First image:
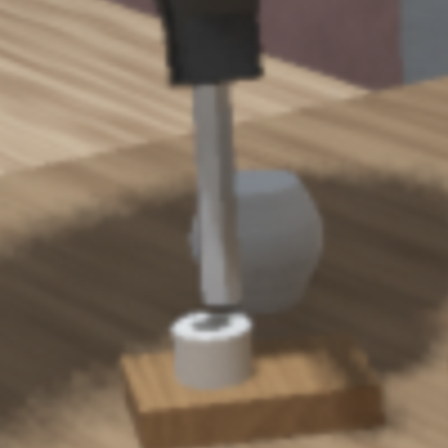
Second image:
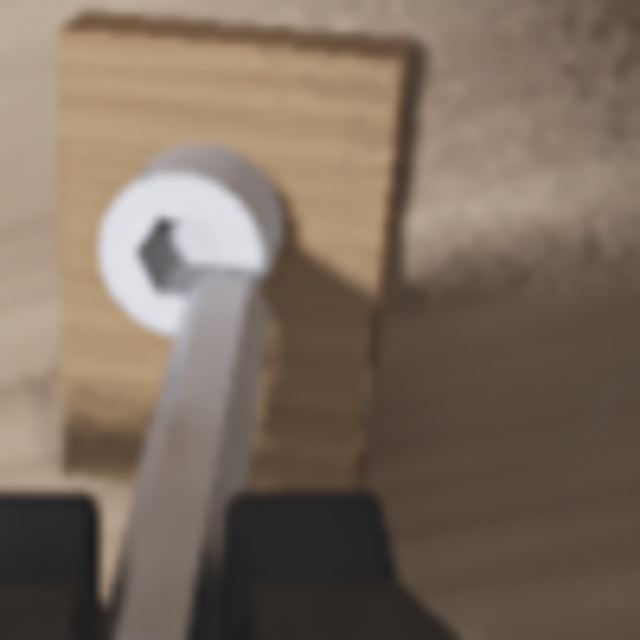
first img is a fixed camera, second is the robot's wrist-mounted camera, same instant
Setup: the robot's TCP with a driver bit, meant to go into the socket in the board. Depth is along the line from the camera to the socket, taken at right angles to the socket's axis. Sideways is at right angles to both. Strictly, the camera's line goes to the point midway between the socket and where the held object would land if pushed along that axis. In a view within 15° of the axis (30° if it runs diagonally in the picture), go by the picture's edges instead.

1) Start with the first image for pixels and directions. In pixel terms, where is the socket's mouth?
(211, 324)

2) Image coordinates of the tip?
(222, 302)

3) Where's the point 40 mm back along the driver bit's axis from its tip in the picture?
(211, 93)

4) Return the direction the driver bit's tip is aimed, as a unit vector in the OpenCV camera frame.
[0.07, 0.97, 0.23]

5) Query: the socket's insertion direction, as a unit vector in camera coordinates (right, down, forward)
[0.08, 0.93, 0.35]

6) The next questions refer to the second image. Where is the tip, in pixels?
(226, 307)

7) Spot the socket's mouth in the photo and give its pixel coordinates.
(179, 258)

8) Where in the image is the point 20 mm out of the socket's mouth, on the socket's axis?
(121, 347)

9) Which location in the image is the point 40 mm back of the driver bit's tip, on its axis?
(176, 556)

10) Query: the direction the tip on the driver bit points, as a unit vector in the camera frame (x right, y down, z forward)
[0.12, -0.55, 0.83]

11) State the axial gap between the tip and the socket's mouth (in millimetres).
2.5 mm

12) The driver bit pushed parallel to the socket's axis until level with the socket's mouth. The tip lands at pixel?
(232, 297)

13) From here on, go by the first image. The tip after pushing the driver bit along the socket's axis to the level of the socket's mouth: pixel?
(223, 315)

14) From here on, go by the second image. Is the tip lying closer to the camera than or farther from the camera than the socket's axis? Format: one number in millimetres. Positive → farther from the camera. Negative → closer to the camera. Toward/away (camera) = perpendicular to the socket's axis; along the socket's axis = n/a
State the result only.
0.5

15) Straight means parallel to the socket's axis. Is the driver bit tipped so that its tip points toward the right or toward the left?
Its tip points toward the left.

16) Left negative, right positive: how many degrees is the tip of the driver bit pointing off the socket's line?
-7°

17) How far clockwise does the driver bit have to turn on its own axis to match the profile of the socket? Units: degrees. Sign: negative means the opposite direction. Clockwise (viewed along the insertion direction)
2
